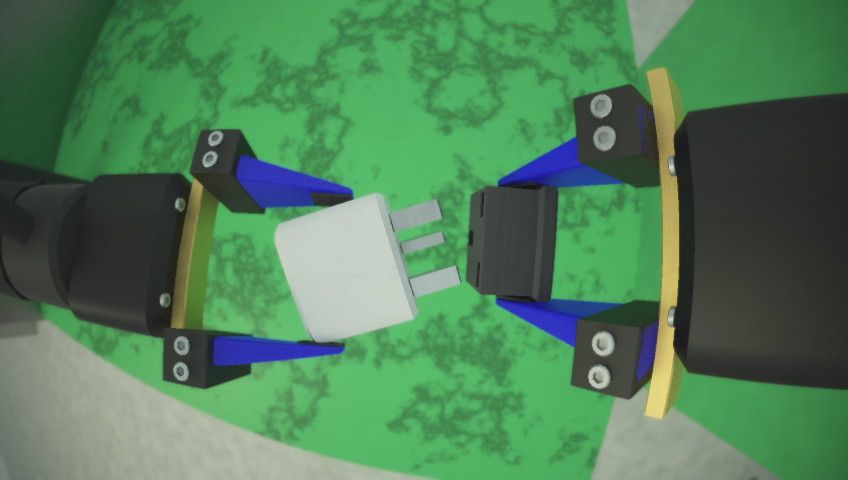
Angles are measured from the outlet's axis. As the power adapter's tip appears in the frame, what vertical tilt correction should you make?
Tip tilted down
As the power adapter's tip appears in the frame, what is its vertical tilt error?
Tip tilted up
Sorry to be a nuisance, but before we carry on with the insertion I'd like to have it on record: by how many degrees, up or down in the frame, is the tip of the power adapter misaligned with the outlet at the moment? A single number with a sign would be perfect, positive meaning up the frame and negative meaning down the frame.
+20°
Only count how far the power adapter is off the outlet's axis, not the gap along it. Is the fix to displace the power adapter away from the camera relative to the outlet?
No
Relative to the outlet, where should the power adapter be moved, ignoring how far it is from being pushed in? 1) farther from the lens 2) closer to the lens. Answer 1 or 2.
2
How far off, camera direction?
3.9 mm too far from the camera.
